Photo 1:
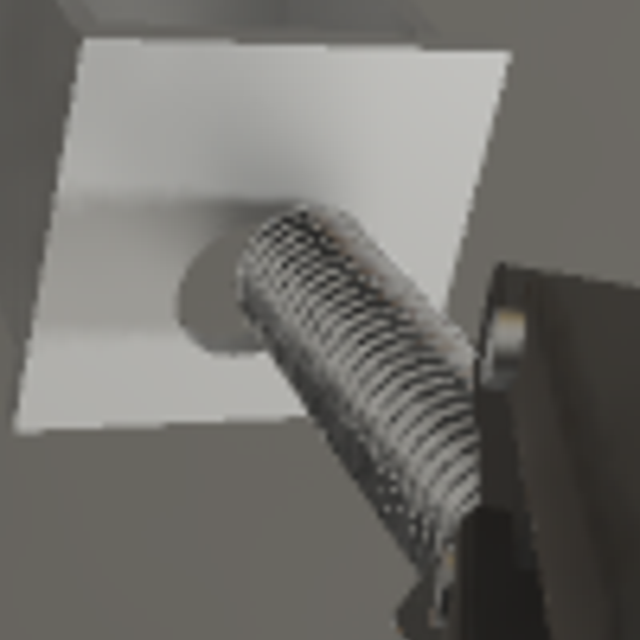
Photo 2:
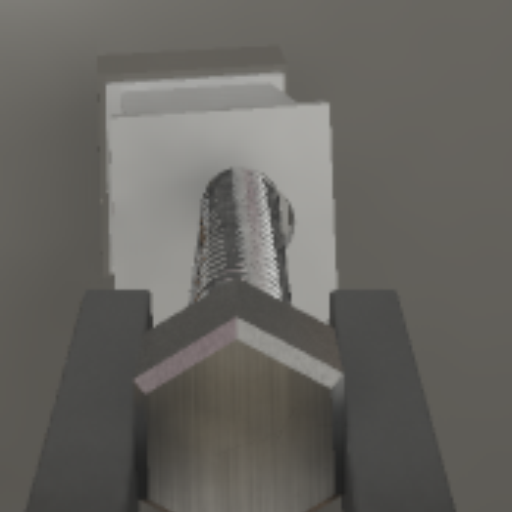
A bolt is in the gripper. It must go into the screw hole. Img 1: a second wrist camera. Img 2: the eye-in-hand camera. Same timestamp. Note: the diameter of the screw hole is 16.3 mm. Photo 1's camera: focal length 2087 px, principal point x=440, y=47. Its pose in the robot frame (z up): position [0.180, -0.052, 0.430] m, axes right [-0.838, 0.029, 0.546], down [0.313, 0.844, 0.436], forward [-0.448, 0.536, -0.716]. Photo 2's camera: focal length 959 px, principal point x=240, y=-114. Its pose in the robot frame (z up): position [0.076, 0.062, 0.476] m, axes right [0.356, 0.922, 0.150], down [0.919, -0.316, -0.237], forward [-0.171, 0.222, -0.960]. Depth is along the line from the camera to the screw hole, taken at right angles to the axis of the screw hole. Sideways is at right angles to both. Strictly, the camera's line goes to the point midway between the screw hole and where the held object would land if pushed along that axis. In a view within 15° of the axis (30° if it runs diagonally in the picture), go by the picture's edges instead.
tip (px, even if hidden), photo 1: x=305, y=272
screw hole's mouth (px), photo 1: x=250, y=291
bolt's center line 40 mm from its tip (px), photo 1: x=441, y=447
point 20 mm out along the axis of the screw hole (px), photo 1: x=316, y=401
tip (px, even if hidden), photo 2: x=240, y=204
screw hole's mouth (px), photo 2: x=255, y=224
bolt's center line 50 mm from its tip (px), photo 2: x=240, y=323
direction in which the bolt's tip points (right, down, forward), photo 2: [0.00, -0.02, 1.00]
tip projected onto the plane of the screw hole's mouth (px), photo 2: x=238, y=202
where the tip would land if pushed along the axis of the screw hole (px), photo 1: x=299, y=263
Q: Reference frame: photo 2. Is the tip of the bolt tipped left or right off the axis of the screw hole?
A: right
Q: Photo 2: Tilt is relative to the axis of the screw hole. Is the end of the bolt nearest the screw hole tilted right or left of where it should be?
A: right
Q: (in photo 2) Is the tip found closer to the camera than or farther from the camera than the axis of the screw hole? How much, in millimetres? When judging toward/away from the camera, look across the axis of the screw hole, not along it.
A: closer, 5.8 mm
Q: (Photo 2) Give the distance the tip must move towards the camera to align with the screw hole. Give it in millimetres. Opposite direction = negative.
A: -5.8
